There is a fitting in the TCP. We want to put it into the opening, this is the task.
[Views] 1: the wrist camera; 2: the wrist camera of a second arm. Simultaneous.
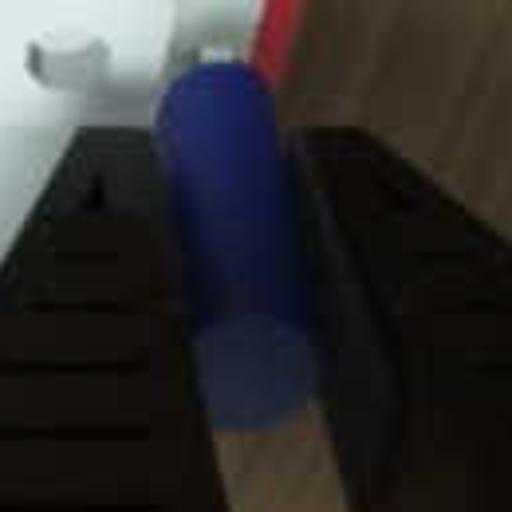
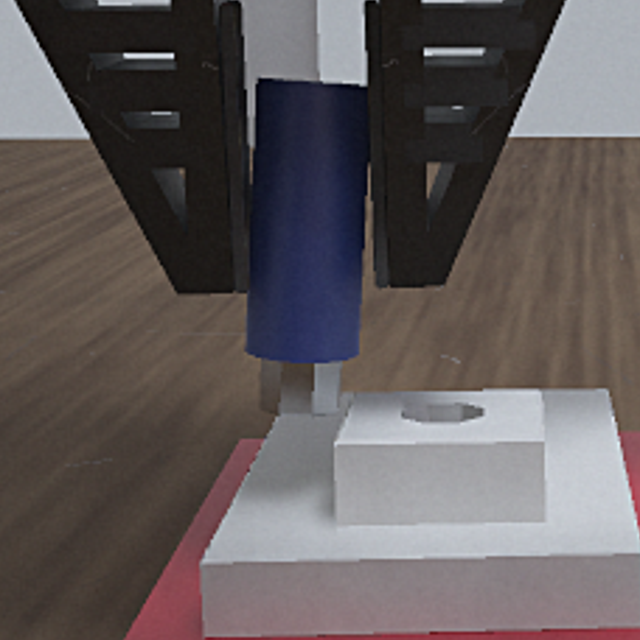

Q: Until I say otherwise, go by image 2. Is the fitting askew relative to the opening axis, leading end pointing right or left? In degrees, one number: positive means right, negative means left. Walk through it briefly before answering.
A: Leading end at x=299, y=409
20 mm back along its center line: x=310, y=174
If it were straight, that would be at x=289, y=174
The difference has a component of 20.3 px right
At about 12.31 px/mm, that's 20.3 / 12.31 = 1.6 mm
Its back end leans asin(1.6 / 20) = 5° that way, so its leading end points left
=> -5
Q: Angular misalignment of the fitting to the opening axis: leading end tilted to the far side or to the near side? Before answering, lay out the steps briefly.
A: If it were straight, the fitting would be seen about 76° from end-on
It's seen about 79° from end-on
Its back end leans 79 - 76 = 3° to the far side, so its leading end points to the near side
=> Near side
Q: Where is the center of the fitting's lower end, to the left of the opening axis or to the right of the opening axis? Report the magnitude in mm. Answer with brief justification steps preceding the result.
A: Leading end at x=299, y=409, opening at x=443, y=412
Gap along the axis ≈ 0.5 mm
Pushed straight in, it lands at x=299, y=415
Its miss has a component of 143.7 px left
Scale that way ≈ 11.92 px/mm
Offset = 143.7 / 11.92 = 12.1 mm
=> 12.1 mm left
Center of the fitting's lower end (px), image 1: x=209, y=73
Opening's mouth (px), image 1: x=67, y=59
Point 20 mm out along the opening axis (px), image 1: x=87, y=250
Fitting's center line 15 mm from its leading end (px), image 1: x=226, y=219
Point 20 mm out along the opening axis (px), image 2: x=437, y=179
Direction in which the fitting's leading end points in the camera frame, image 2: [-0.07, 0.99, 0.14]
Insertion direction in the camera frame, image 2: [0.00, 0.98, 0.21]
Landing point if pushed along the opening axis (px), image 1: x=208, y=69
